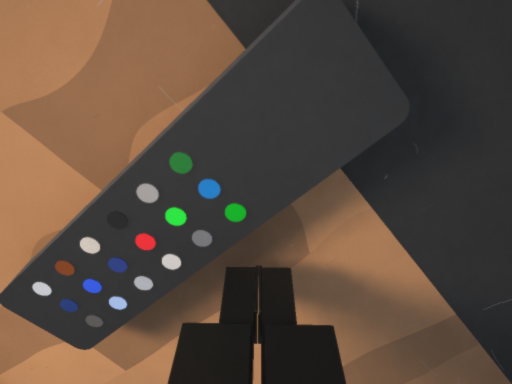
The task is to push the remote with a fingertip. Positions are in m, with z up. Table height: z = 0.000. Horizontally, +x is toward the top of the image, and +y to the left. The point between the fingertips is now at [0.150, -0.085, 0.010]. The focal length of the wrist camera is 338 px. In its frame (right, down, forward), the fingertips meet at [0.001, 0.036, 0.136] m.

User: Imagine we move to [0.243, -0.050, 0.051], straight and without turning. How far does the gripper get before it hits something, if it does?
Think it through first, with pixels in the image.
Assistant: Path of the gripper's tip: [258, 281] to [48, 40]
Height above the table: 0.010 m to 0.051 m
After 0.010 m, a finger hits the remote at [214, 259].
Answer: About 0.010 m
